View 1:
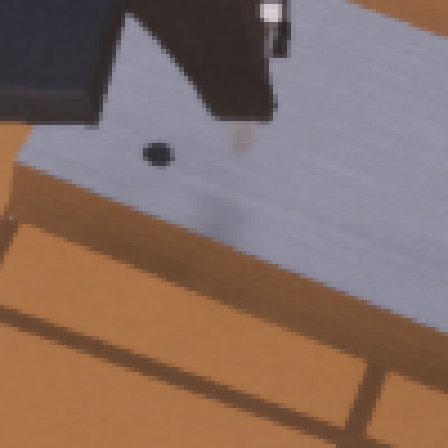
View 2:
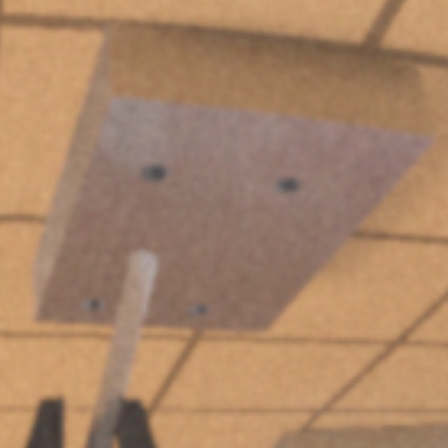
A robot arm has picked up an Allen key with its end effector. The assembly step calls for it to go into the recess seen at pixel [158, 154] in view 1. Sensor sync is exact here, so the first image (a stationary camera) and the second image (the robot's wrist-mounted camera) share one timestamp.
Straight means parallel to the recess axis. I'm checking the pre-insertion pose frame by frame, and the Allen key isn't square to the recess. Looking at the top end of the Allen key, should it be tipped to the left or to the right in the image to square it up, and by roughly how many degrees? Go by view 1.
To the right, about 1.8°
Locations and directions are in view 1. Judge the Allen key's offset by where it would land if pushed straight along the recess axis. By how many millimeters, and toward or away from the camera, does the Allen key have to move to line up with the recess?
1.8 mm away from the camera.
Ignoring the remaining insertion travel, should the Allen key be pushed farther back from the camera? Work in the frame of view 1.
Yes.
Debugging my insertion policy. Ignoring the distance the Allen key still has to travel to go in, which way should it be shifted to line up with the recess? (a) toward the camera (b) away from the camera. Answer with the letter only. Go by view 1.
b
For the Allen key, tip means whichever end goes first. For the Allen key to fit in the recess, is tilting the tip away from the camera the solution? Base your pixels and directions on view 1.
No
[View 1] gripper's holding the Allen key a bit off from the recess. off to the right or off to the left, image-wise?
to the right
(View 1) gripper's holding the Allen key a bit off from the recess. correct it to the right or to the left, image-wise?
to the left
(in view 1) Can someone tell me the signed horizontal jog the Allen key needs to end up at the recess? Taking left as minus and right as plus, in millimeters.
-10.9 mm
